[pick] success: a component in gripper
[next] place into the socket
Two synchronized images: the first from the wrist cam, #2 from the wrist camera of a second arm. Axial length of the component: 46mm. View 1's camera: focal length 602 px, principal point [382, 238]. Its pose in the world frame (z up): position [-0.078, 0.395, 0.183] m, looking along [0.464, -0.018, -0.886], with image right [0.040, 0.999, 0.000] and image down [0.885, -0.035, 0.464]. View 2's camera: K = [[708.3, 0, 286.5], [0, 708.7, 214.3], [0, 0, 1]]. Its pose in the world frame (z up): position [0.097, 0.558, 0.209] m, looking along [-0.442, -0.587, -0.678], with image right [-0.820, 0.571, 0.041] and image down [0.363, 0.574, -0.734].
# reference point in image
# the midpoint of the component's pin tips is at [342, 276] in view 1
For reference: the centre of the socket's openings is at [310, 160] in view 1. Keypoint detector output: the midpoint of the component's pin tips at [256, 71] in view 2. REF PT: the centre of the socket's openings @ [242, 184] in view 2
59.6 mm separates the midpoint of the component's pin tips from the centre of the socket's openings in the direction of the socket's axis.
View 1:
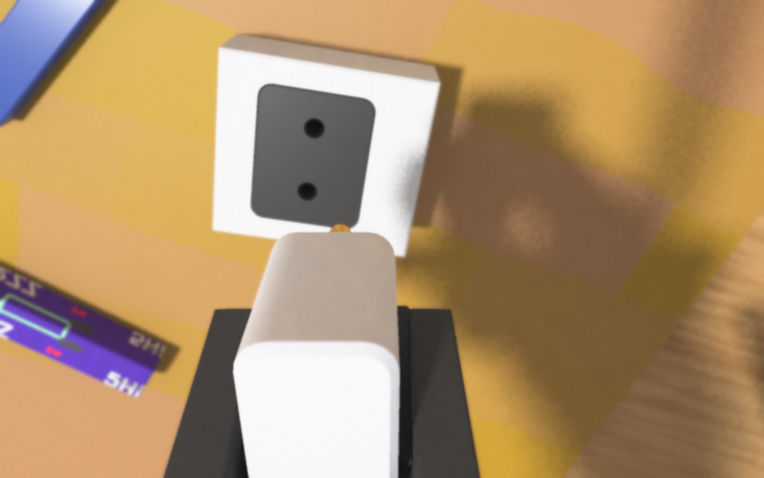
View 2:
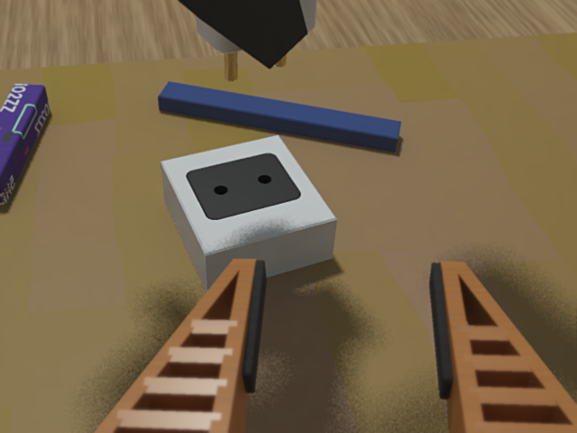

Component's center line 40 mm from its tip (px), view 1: [324, 428]
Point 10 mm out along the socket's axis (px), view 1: [306, 173]
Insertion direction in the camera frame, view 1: [0.00, -0.46, 0.89]
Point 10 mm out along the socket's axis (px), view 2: [242, 165]
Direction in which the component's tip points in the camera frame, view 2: [-0.04, 0.73, 0.68]
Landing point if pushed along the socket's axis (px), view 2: [254, 203]
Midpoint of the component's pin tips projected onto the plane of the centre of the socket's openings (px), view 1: [354, 167]

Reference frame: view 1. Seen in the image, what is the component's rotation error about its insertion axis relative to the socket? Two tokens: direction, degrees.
anticlockwise 9

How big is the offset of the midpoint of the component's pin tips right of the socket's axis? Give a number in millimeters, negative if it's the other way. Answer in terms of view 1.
12
